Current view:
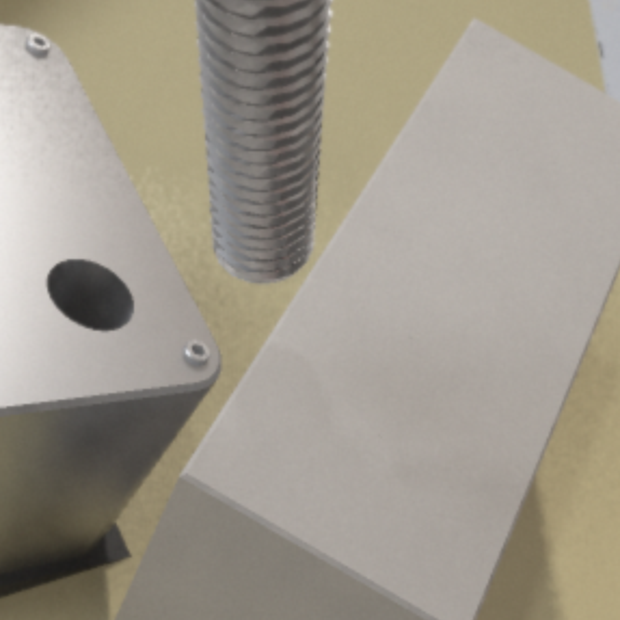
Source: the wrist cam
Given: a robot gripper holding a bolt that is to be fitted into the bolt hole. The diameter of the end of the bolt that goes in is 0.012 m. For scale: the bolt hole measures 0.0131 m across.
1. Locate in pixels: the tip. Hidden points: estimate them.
(263, 242)
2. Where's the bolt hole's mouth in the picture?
(91, 294)
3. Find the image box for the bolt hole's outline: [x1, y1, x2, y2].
[46, 258, 134, 331]
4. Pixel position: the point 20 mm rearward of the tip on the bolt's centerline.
(263, 131)
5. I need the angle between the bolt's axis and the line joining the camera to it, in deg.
33
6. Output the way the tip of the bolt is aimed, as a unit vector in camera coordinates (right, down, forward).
[0.00, 0.37, 0.93]
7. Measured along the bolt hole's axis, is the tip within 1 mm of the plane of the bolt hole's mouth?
no
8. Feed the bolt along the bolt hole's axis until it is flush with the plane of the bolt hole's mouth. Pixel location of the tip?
(149, 412)
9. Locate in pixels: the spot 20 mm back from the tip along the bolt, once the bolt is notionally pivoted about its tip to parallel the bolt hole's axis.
(350, 111)
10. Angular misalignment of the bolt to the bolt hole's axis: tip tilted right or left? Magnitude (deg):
19 deg right
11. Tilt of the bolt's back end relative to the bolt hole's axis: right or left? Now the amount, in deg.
19 deg left
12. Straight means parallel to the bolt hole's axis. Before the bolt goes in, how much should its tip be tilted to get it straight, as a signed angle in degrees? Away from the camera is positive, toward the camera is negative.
-24°
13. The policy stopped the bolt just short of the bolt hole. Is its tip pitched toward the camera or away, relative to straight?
Its tip is pitched away from the camera.
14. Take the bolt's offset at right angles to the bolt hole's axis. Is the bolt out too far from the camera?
No
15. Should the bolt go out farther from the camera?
Yes
